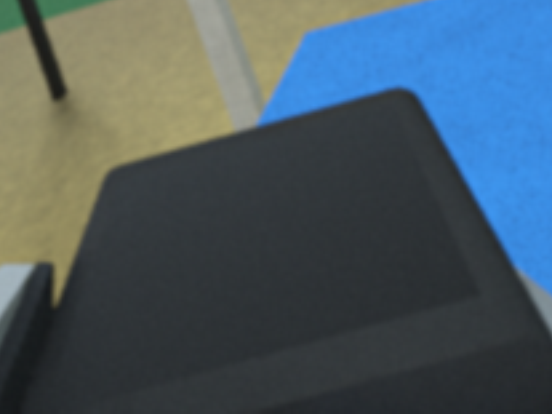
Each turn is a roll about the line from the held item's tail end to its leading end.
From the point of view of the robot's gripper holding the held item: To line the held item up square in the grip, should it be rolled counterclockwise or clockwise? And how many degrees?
Clockwise, 15 deg

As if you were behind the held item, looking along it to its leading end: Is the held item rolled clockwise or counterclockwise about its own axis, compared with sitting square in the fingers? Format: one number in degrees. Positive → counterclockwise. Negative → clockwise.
+15

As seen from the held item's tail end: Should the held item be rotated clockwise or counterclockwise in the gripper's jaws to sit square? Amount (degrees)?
Clockwise, 15 deg

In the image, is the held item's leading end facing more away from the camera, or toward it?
Away

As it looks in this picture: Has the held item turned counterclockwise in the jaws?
Yes
